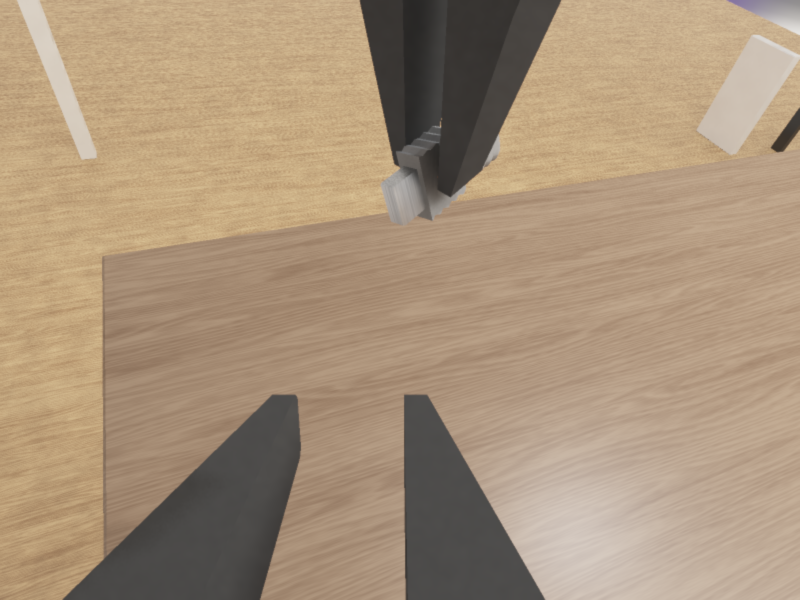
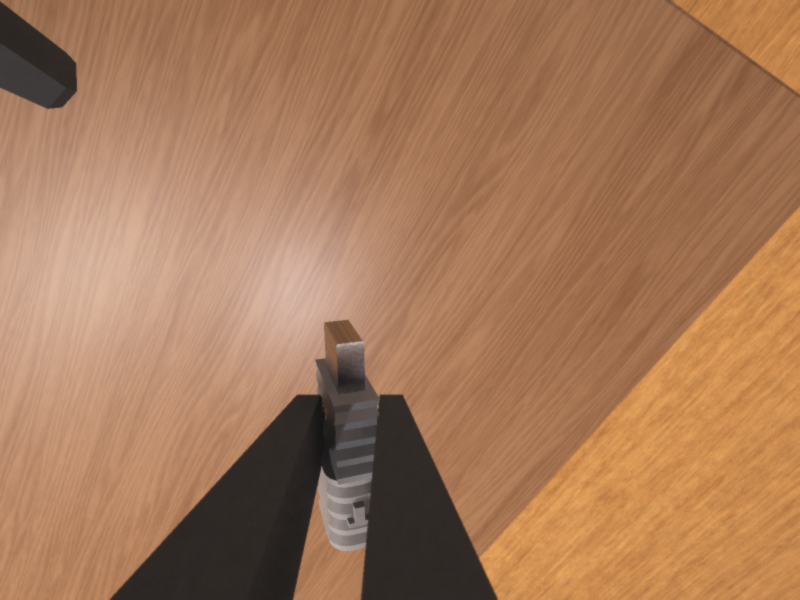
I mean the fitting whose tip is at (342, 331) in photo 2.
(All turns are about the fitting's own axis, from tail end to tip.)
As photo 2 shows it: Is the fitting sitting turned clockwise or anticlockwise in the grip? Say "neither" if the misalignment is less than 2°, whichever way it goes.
anticlockwise
